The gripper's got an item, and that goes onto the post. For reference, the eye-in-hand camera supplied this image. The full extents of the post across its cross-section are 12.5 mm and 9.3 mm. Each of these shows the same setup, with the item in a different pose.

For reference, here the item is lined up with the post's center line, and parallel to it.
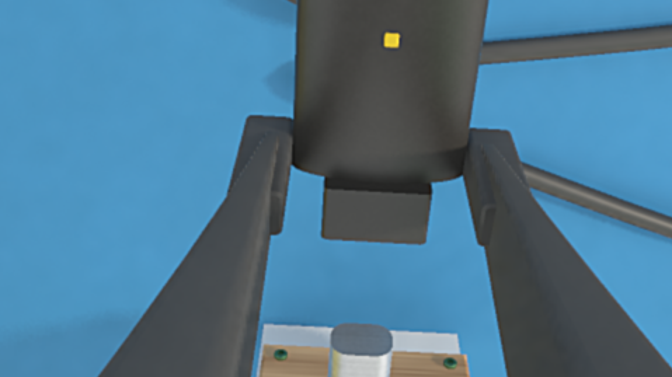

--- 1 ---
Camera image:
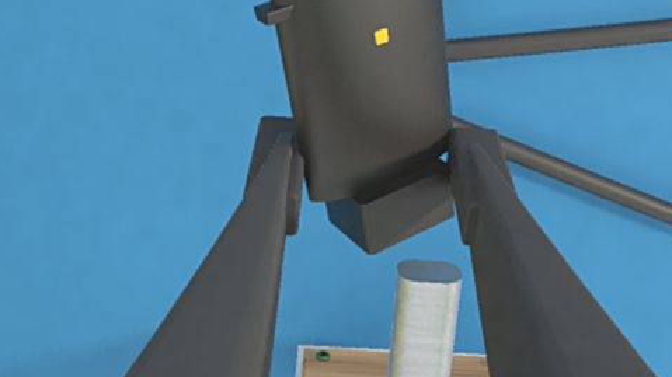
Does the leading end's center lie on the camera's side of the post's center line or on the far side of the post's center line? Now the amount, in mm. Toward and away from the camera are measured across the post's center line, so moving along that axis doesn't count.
Camera's side, 6.8 mm

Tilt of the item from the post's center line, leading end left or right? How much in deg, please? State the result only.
Right, 10.3°
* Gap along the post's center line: 13.3 mm

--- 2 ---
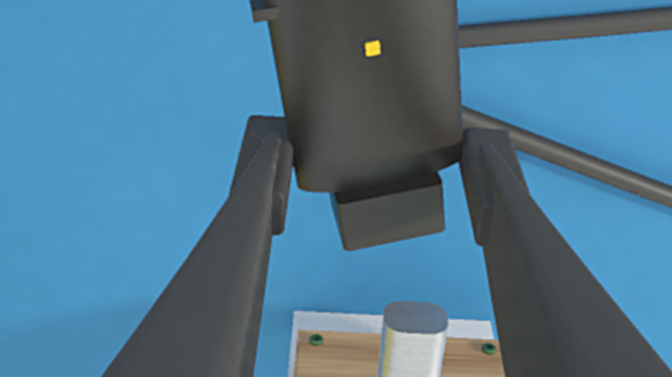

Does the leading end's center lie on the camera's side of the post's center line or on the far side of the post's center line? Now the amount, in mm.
Far side, 1.2 mm

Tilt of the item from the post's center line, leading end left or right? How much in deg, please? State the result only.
Right, 9.4°
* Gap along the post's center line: 21.4 mm

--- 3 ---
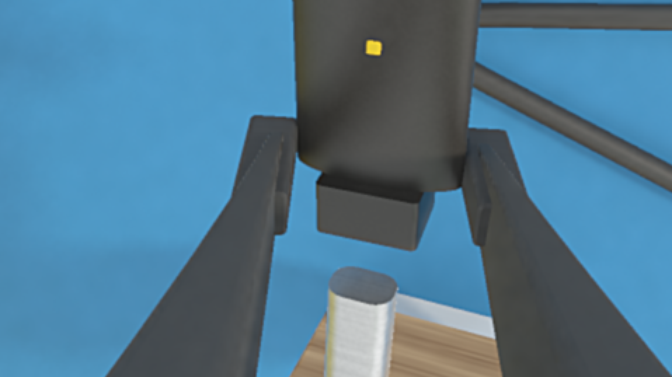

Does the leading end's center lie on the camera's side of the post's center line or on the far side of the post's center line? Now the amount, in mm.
Far side, 5.5 mm

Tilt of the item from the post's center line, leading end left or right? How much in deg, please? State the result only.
Right, 2.2°
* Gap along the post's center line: 11.5 mm

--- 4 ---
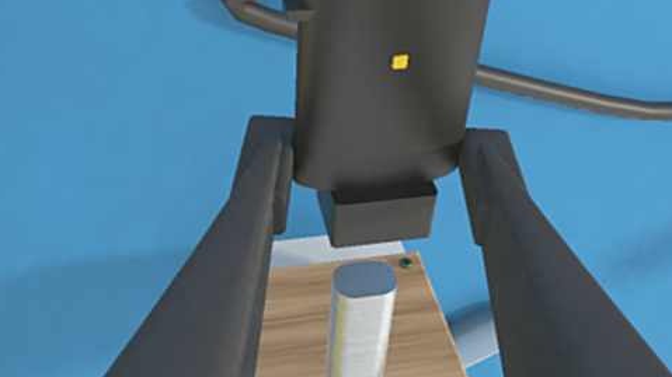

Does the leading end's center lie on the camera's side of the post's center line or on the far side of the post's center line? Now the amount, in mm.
0.0 mm

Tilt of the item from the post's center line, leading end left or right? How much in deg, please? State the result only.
0.0°
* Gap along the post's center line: 17.2 mm
